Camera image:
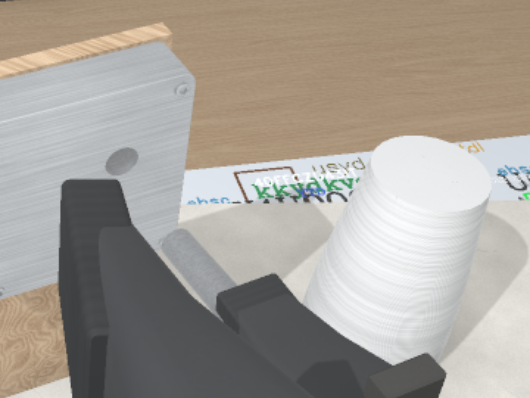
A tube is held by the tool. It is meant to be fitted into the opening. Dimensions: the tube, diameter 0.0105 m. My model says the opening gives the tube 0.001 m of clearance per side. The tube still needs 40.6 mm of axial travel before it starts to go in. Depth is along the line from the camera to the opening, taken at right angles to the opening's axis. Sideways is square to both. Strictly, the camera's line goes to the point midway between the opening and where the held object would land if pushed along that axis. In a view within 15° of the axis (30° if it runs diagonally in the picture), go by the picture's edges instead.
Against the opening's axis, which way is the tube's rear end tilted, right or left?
Right

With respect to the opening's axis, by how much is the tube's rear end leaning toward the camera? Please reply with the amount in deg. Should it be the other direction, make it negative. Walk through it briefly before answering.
Leading end at [176, 243]
20 mm back along its center line: [209, 280]
If it were straight, that would be at [209, 290]
The difference has a component of 6.9 px toward the camera
At about 1.83 px/mm, that's 6.9 / 1.83 = 3.8 mm
Its rear end leans asin(3.8 / 20) = 11° that way, so its leading end points away from the camera
Final answer: +11

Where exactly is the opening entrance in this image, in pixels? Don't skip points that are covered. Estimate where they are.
[121, 161]

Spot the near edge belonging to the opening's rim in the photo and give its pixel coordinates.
[115, 151]

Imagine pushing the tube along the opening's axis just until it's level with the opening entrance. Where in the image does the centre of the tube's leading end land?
[120, 160]

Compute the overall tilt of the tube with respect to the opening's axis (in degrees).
12
